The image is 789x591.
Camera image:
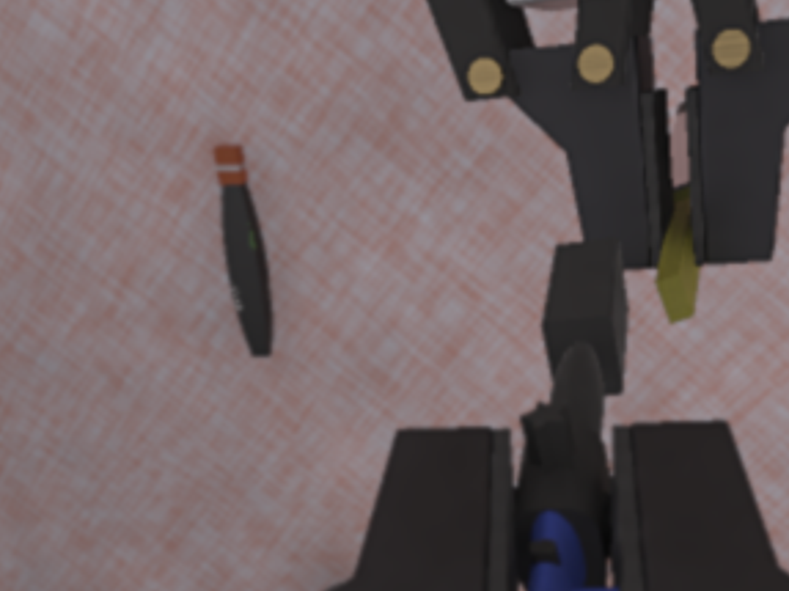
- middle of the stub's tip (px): (674,299)
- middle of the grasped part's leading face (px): (592,277)
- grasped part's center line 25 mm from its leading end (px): (578,391)
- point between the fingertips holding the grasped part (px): (562,492)
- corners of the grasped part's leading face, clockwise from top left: (554,243), (618,235), (629,311), (568,317)
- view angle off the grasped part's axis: 29°
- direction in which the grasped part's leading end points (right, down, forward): [0.11, -0.61, 0.78]
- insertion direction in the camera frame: [0.18, -0.46, 0.87]
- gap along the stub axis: 1.2 mm
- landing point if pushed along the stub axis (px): (593,274)
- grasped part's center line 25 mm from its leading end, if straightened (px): (564,353)
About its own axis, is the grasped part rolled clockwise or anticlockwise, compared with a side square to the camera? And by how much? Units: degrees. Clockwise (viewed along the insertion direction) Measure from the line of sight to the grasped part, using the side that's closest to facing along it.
14° anticlockwise
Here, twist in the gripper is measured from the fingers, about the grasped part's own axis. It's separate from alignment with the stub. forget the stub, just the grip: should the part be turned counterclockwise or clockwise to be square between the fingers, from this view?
clockwise
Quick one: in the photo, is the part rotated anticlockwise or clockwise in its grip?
It's rotated anticlockwise in its grip.
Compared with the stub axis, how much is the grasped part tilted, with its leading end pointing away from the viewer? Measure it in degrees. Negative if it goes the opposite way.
-9
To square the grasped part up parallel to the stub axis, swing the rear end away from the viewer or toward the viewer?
toward
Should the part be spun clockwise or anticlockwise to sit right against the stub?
anticlockwise
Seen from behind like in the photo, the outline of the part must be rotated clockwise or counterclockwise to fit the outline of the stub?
counterclockwise
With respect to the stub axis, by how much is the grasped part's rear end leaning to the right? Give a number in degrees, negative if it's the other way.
6
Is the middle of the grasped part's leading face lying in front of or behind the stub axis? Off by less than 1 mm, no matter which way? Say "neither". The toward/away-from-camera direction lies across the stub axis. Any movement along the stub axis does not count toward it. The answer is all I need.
neither
